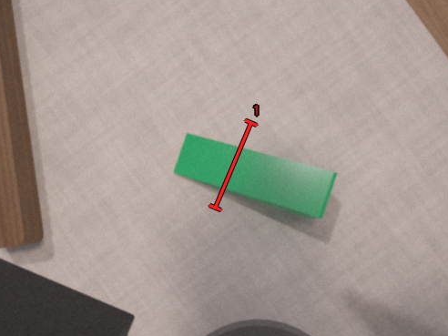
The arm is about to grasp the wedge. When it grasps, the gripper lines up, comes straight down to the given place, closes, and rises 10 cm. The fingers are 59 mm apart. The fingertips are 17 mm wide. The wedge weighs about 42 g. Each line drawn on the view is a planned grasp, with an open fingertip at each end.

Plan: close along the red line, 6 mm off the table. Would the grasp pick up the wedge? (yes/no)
yes
